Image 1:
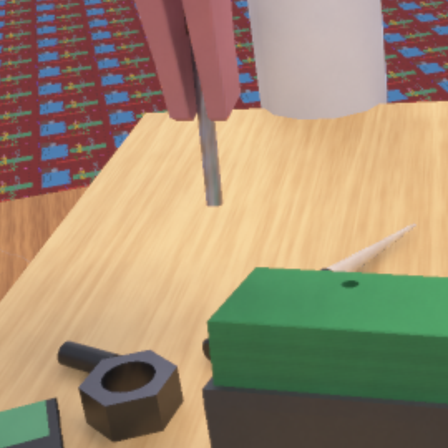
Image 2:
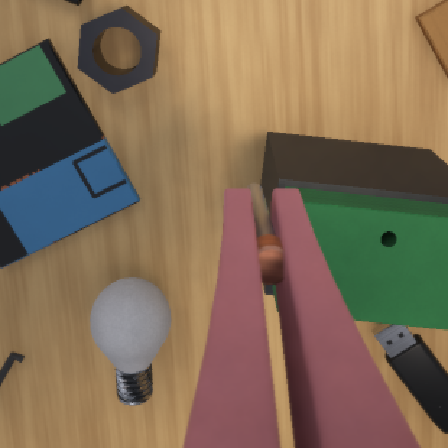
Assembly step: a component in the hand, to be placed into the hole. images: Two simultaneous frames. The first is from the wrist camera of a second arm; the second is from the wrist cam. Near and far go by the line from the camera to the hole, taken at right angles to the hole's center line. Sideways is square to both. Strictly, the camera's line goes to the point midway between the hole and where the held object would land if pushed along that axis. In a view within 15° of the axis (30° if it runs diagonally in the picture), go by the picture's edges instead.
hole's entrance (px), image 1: (350, 284)
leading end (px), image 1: (214, 204)
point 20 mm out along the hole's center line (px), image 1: (345, 204)
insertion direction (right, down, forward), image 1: [0.03, 0.95, 0.32]
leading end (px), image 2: (254, 191)
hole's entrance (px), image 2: (388, 239)
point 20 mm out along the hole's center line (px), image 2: (411, 266)
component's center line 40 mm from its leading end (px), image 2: (266, 246)
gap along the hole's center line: 14.3 mm
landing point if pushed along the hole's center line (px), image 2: (251, 178)
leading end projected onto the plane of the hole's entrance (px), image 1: (220, 256)
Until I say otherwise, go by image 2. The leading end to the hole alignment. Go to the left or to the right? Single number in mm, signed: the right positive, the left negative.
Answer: +22.7
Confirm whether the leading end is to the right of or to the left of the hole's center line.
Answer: left
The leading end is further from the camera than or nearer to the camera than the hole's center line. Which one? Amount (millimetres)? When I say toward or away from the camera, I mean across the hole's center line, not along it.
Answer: nearer, 32.6 mm
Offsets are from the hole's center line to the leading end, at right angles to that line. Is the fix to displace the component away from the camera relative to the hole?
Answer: Yes
